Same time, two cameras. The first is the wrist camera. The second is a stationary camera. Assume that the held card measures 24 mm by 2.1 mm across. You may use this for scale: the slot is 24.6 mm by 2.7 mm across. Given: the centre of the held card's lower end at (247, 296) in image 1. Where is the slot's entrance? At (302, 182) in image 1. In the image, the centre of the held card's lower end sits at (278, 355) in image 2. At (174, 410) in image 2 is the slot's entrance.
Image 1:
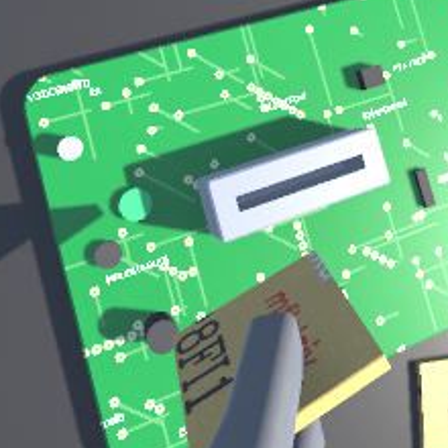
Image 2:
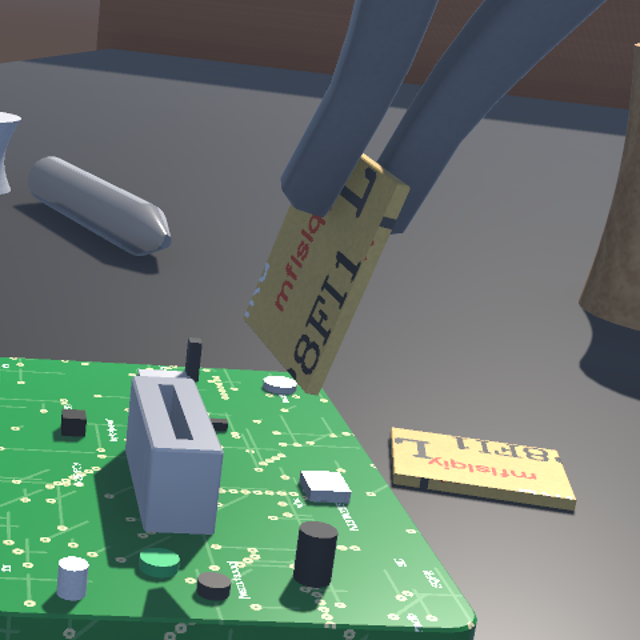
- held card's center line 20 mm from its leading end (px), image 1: (274, 366)
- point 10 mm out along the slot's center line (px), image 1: (318, 183)
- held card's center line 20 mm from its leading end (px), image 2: (330, 233)
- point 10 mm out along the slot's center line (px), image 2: (180, 352)
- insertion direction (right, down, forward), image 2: [-0.08, 0.96, 0.28]
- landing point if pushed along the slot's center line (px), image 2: (265, 454)
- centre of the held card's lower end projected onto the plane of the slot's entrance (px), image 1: (230, 281)
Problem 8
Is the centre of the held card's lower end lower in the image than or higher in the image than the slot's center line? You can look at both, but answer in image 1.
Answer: lower
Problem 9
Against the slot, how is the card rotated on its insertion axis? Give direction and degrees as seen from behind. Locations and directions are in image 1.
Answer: Anticlockwise 13.1°
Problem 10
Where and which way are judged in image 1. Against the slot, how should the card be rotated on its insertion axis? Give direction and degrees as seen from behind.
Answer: Clockwise 13.1°
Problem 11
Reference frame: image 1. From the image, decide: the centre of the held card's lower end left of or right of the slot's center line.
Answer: left
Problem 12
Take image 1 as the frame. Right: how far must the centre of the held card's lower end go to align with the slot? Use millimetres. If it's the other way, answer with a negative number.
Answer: 13
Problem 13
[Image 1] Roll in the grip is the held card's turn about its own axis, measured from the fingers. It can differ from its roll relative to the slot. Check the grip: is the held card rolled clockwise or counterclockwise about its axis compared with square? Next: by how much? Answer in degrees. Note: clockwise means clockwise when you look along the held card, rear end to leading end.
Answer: 13.1 degrees counterclockwise
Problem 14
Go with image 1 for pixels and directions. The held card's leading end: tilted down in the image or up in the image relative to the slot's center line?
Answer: up
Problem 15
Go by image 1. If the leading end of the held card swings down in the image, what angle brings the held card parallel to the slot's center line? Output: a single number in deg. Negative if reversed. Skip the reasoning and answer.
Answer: 15.2
